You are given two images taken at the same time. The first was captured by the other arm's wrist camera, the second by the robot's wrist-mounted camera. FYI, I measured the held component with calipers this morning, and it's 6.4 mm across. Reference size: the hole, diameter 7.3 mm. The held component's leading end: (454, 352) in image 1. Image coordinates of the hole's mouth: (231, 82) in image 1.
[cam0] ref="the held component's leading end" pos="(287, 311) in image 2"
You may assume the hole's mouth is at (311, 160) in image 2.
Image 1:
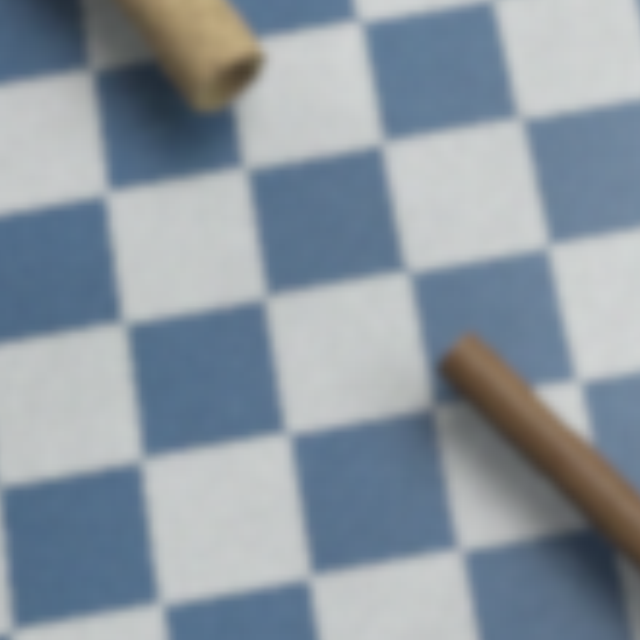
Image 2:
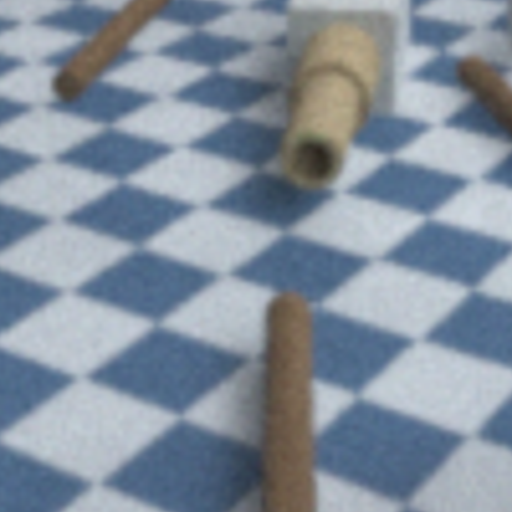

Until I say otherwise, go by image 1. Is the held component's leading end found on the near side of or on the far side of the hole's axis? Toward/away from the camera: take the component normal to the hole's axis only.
Far side
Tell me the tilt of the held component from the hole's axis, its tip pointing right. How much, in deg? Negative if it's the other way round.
-8
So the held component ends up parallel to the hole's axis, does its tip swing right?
Yes
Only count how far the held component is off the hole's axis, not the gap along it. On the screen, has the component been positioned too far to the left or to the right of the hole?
It has been positioned too far to the right.
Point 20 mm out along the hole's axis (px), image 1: (326, 207)
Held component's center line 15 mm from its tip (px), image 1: (549, 445)
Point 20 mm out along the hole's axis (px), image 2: (294, 217)
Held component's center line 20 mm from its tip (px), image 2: (288, 393)
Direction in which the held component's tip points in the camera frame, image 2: [0.00, -0.56, 0.83]
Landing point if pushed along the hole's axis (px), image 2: (324, 178)
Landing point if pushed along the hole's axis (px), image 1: (249, 83)
